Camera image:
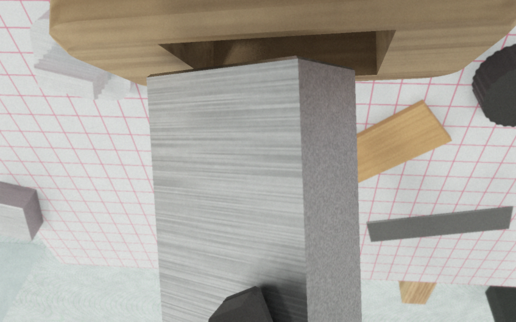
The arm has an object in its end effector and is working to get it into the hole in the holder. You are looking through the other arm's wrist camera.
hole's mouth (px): [284, 61]
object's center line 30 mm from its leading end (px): [261, 270]
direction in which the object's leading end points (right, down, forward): [-0.04, -1.00, -0.07]
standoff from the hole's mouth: 2 mm
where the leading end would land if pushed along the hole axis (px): [252, 58]

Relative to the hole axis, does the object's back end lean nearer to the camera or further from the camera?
further

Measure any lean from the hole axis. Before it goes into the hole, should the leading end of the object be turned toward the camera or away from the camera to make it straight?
away

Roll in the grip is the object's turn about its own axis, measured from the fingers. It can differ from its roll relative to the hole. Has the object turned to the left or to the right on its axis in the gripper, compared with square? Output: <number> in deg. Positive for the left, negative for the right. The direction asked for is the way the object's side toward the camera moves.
23

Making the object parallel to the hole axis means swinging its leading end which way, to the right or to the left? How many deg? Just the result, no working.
right, 2 degrees

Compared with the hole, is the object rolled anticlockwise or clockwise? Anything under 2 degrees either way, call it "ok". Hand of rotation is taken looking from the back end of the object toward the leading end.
anticlockwise

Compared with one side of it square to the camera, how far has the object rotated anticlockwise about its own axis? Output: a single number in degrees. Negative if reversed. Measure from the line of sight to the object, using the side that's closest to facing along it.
35

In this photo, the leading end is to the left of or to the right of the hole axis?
left

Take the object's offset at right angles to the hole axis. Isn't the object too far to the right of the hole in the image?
No
